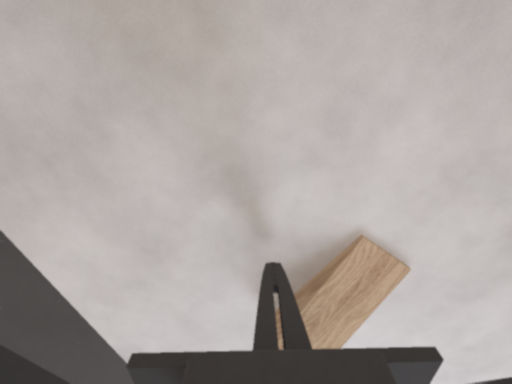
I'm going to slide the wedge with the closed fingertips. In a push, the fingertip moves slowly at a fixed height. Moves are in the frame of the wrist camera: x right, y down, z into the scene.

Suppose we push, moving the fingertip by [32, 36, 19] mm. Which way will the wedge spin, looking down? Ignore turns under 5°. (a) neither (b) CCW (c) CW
a
